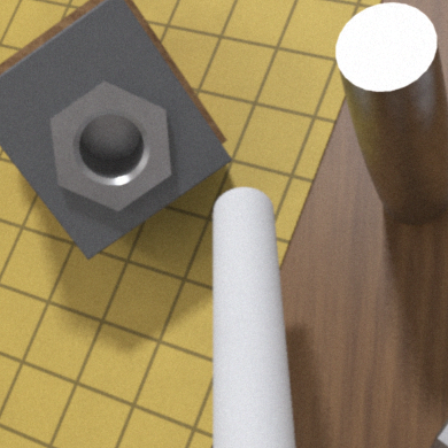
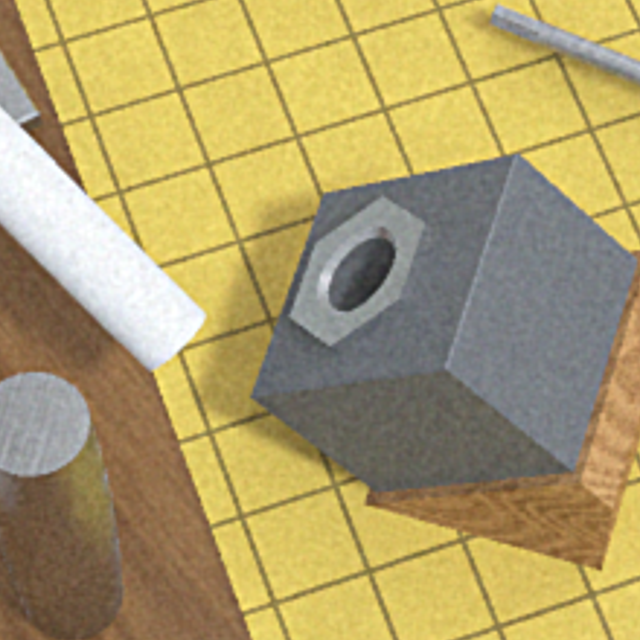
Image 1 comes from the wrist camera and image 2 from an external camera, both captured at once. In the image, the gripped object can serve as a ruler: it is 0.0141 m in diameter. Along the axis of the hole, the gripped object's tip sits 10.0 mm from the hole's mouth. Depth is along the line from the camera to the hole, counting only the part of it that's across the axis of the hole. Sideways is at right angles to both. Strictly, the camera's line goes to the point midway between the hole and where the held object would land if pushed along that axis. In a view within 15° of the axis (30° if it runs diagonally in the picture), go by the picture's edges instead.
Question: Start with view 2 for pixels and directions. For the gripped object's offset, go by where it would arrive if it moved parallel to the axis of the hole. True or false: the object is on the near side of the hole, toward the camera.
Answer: False

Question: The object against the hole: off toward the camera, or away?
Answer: away

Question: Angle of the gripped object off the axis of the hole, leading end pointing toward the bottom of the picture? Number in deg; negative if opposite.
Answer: 7

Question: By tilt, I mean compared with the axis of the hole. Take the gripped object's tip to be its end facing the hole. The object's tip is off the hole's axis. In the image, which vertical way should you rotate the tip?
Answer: Up

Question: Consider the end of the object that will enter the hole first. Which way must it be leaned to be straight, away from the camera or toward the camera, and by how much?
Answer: Away from the camera, 22°

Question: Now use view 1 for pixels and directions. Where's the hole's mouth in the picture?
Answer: (111, 147)

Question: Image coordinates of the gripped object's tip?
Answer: (243, 212)

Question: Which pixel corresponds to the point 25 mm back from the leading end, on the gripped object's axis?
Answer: (246, 282)

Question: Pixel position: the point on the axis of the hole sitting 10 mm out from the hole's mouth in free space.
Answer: (111, 154)

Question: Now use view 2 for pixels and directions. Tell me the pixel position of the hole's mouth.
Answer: (356, 270)

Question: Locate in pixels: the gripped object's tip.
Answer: (176, 342)

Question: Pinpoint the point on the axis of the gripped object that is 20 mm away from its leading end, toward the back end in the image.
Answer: (96, 261)

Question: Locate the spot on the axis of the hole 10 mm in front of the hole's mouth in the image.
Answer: (318, 239)

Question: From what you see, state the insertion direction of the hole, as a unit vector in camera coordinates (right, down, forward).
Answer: [0.63, 0.50, 0.59]

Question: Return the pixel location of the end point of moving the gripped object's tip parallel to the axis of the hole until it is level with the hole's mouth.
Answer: (214, 370)

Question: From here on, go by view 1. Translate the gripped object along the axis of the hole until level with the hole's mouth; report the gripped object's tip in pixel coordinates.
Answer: (237, 202)
